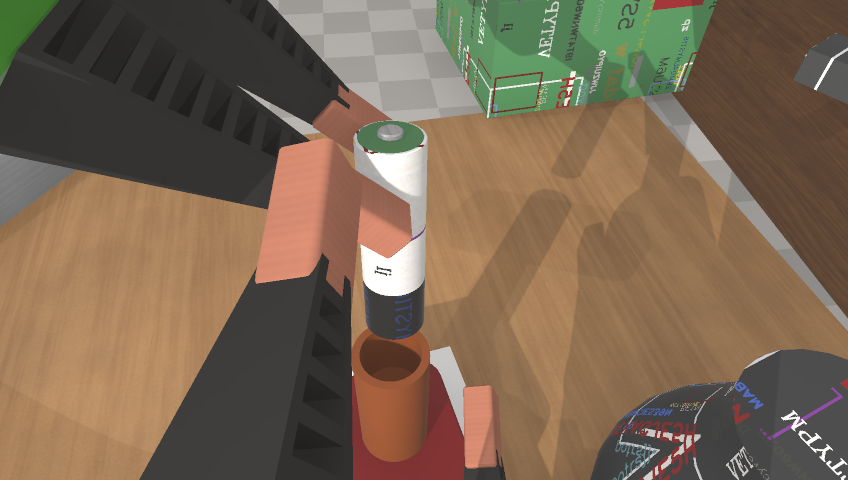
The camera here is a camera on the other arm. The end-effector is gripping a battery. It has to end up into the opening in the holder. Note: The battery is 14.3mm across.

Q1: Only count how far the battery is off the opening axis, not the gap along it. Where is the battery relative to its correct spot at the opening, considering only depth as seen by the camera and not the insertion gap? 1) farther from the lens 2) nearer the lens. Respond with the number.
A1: 1
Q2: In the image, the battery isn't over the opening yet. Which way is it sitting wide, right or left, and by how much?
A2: Right, 1.4 mm
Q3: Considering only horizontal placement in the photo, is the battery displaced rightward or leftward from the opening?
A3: It's displaced rightward.
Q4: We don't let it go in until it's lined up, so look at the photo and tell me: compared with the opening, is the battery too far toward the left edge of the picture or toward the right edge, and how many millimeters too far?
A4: Toward the right edge, 1.4 mm
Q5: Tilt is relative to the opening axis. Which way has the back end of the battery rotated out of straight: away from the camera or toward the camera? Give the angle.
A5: Away from the camera, 8°
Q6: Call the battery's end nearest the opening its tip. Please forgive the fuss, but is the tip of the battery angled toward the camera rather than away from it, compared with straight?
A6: Yes
